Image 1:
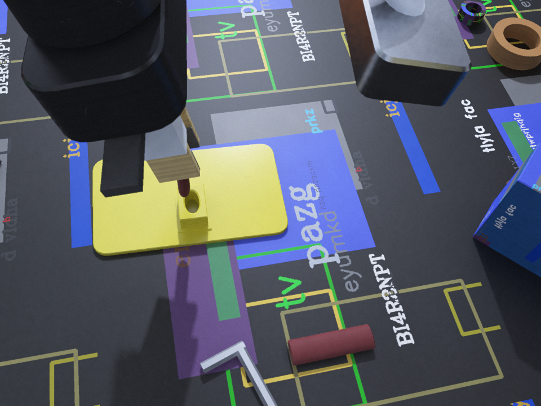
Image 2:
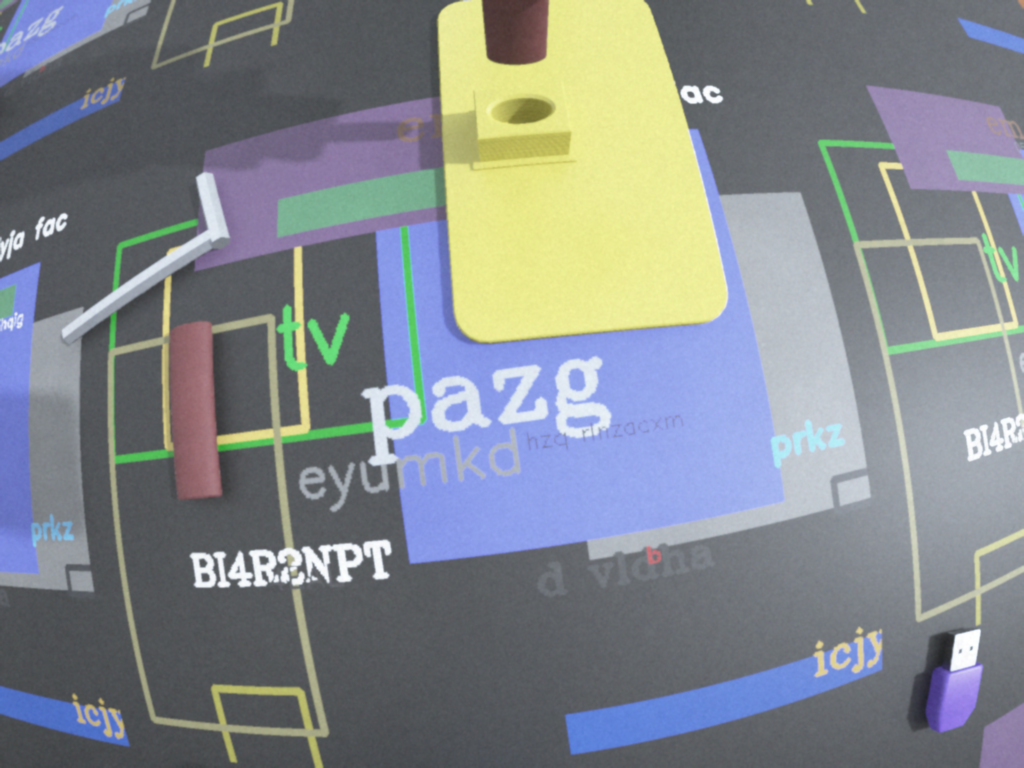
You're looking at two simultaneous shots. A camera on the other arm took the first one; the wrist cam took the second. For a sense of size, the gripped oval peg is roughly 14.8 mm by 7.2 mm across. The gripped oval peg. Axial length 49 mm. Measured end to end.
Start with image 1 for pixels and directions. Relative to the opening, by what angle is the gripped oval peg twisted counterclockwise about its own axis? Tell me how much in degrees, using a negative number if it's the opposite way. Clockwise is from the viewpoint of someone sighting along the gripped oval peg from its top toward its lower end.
-5
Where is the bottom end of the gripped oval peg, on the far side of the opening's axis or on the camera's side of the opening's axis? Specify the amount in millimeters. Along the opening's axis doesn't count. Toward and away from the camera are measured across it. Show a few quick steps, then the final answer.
Image 1: lower end at (184, 187), opening at (191, 201)
Image 2: lower end at (516, 56), opening at (521, 108)
Let g be the gap along the axis, d the offset away from image 1's camera, and s the offset to the right in image 1
s ≈ -3.6 mm
In image 1 it looks 8.8 mm out along the axis: 0.53 g + 0.85 d + 0.01 s = 8.8
In image 2 it looks -1.0 mm across the axis (right is positive): 0.99 d + 0.11 s = -1.0
Solving: g = 17.7 mm, d = -0.6 mm
So: 0.6 mm to the camera's side
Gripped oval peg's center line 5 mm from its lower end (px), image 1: (183, 182)
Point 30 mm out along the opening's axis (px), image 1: (188, 174)
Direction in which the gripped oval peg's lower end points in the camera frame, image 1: [-0.06, 0.53, 0.85]
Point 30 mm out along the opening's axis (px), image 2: (520, 31)
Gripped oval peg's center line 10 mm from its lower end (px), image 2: (516, 28)
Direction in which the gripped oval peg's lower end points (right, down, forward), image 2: [0.01, 0.17, 0.99]
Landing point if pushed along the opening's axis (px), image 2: (517, 99)
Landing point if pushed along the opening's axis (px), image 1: (186, 202)
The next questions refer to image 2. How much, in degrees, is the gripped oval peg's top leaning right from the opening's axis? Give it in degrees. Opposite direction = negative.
0
